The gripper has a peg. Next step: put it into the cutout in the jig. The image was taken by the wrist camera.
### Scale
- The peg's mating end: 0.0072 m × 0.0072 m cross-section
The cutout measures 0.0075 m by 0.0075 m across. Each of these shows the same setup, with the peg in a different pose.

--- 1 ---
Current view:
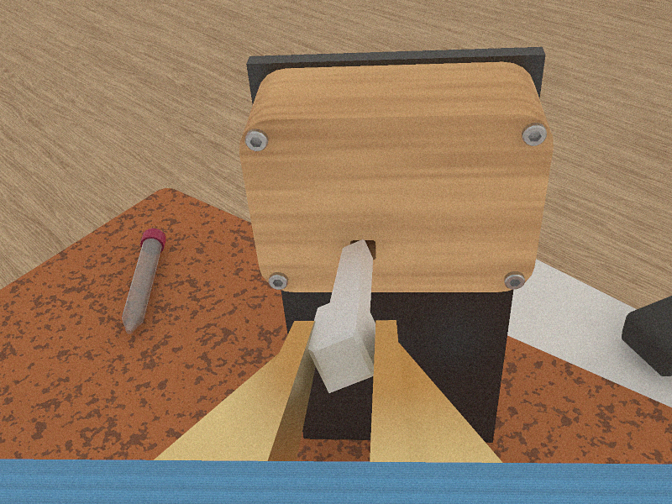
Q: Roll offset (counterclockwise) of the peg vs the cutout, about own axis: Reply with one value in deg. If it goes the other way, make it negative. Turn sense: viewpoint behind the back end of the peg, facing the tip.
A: 23
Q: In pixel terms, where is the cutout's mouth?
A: (363, 250)
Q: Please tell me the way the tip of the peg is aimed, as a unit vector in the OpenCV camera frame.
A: [0.07, -0.25, 0.97]

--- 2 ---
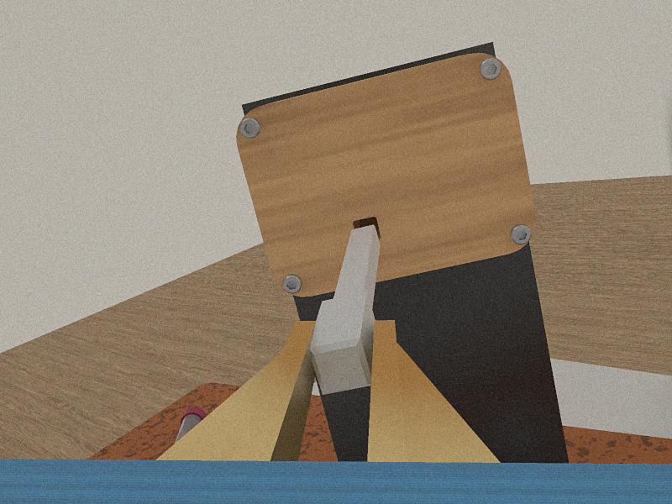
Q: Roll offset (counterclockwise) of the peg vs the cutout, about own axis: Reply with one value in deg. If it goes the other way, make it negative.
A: 1
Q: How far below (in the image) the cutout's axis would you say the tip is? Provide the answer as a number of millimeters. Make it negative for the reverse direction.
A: 0
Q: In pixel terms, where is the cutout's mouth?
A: (366, 230)
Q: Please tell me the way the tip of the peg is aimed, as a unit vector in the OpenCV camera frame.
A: [0.10, -0.33, 0.94]

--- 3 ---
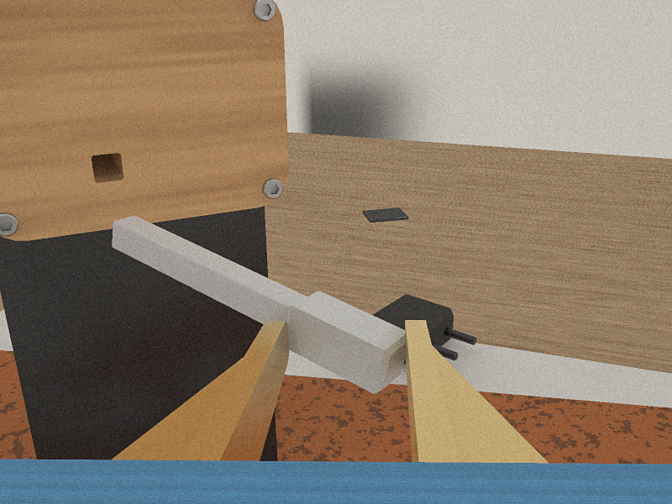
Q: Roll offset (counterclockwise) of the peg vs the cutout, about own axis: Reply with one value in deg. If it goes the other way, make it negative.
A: -7
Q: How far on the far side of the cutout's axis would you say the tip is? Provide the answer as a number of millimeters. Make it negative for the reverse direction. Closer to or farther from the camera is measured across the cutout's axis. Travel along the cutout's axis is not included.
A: 11
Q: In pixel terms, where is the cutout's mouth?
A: (107, 168)
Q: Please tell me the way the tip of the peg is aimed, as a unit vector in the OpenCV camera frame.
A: [-0.82, -0.35, 0.45]

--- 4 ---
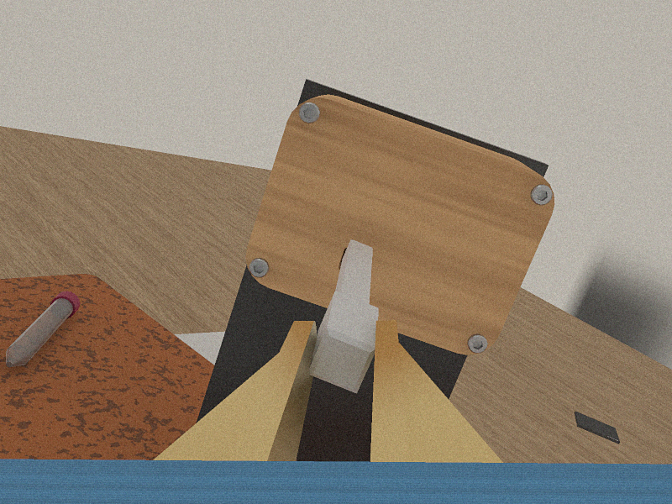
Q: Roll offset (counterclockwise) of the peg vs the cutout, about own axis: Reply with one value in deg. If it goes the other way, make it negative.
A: -3
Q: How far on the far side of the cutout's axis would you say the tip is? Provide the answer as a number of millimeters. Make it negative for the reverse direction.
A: -5
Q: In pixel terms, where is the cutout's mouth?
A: (352, 262)
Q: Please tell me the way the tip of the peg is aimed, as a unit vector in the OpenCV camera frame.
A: [0.07, -0.25, 0.97]
